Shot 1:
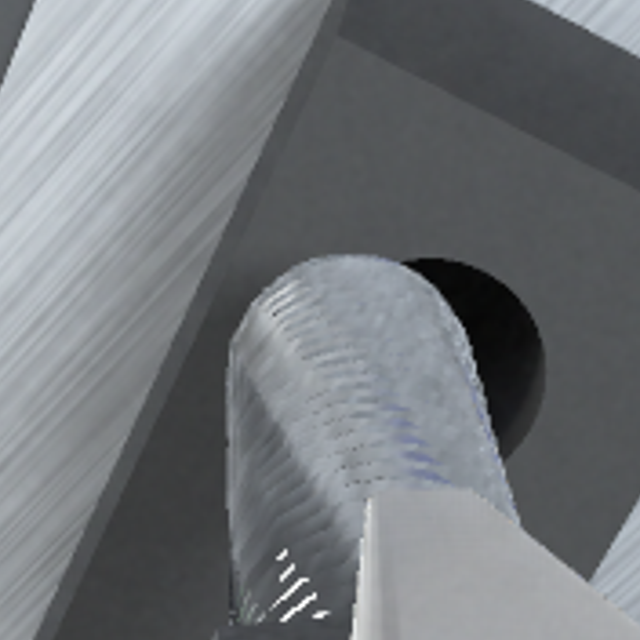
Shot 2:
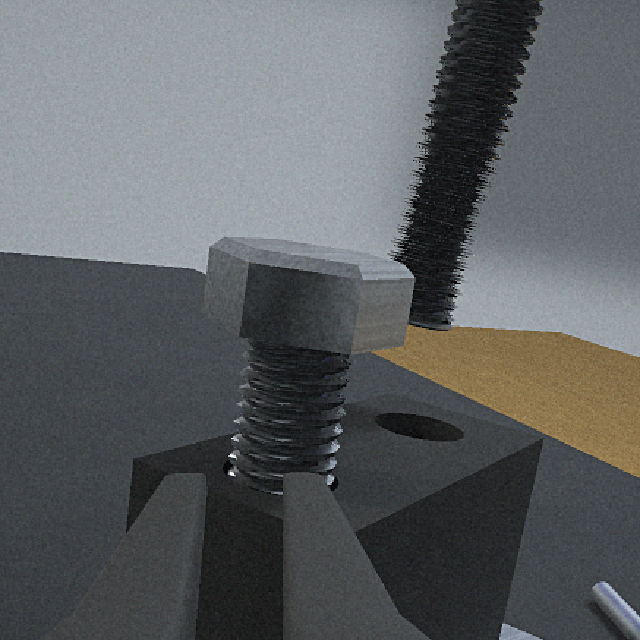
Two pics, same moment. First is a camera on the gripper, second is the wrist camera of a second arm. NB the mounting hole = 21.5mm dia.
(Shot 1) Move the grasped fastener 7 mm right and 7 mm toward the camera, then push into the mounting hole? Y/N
No. That move goes the wrong way. Tilt the grasped fastener's back end 5° left, pivoting on its tip. Shift the grasped fastener 7 mm right and 7 mm away from the camera. Then push it straight in.
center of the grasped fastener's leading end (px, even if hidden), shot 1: (348, 369)
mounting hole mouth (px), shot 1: (427, 376)
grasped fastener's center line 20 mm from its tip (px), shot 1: (359, 448)
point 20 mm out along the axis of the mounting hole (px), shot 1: (421, 451)
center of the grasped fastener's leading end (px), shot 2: (411, 320)
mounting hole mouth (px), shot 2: (419, 426)
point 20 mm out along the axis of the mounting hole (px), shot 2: (434, 344)
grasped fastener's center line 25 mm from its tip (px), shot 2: (440, 217)
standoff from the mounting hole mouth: 24 mm
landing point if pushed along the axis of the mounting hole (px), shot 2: (395, 413)
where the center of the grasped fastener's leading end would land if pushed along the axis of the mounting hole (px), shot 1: (361, 287)
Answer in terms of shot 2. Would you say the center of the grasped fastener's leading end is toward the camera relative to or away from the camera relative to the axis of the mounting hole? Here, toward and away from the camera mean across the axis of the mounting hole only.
away
